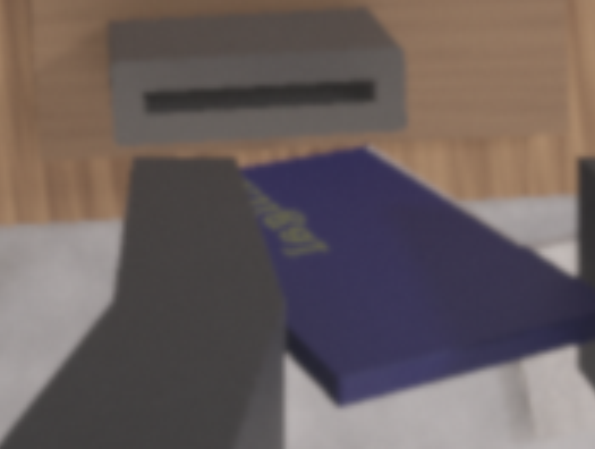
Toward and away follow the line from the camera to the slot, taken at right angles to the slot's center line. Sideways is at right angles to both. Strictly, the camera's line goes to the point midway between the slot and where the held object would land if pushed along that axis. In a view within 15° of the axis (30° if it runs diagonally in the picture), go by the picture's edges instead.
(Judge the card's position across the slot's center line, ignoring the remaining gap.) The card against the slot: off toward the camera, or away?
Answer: away
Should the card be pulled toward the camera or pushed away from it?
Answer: pulled
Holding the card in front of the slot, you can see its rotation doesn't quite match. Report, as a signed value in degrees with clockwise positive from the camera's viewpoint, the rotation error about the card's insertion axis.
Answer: +3 degrees
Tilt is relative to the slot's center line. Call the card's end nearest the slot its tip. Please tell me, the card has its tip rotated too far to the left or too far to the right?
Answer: Too far to the left.
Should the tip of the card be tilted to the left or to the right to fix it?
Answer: The tip should be tilted to the right.
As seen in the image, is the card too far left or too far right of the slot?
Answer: Too far left
